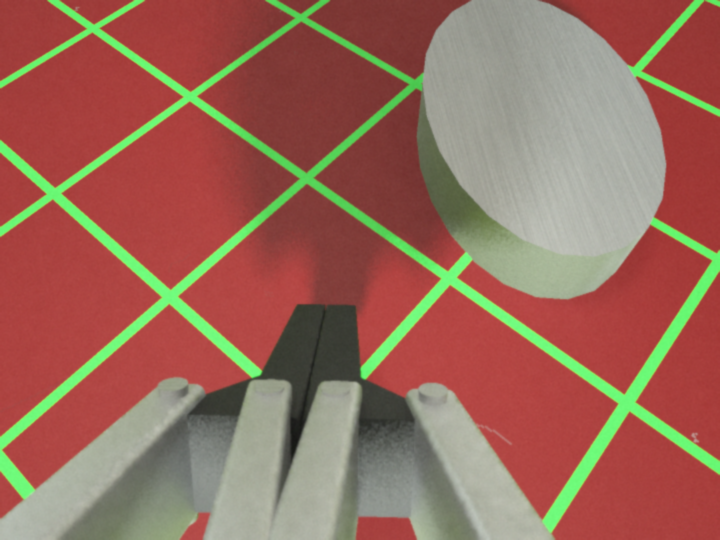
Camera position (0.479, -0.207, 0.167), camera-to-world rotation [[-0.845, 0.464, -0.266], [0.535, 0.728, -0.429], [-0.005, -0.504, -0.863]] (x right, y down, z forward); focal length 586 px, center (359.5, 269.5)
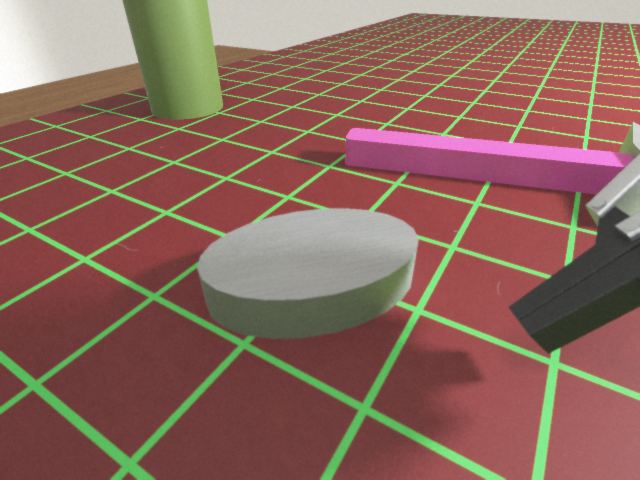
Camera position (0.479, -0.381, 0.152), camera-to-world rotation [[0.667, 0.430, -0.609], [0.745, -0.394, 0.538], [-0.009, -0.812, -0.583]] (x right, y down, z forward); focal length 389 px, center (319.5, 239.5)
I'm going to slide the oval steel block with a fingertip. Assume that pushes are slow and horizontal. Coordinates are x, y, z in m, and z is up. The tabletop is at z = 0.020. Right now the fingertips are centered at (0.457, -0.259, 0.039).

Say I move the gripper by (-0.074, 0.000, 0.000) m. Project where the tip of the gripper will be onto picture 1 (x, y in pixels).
(559, 204)

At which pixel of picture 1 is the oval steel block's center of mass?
(528, 133)

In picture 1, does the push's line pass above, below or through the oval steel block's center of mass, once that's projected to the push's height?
Below it

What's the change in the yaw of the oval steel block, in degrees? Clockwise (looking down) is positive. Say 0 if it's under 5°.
-19
